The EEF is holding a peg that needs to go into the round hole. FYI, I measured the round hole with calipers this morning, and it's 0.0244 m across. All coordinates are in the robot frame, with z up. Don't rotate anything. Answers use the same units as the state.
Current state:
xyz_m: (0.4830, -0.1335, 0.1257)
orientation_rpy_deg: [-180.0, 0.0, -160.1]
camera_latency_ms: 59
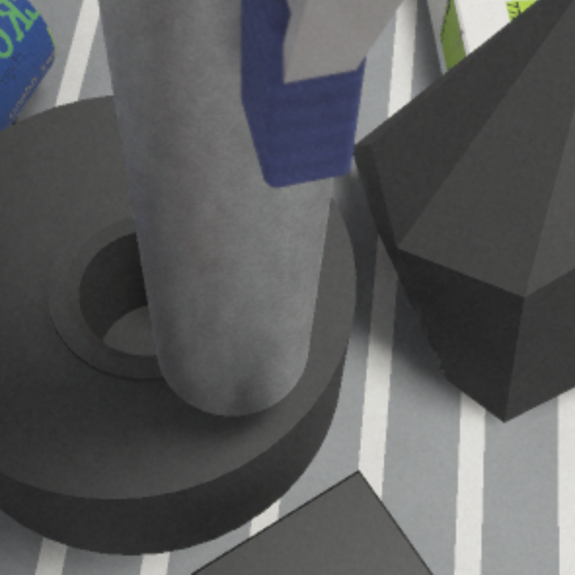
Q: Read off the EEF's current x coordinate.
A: 0.4830
